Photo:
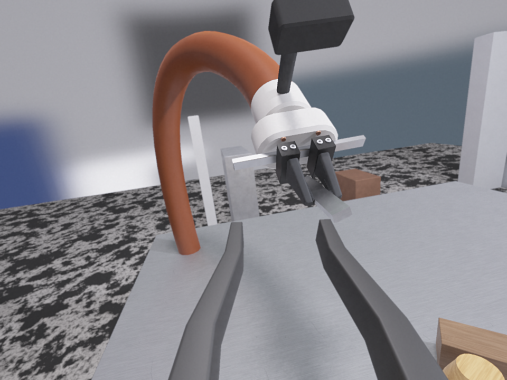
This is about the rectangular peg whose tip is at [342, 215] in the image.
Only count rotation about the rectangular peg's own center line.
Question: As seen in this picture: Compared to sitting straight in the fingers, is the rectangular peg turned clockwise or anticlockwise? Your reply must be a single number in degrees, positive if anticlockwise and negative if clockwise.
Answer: 17
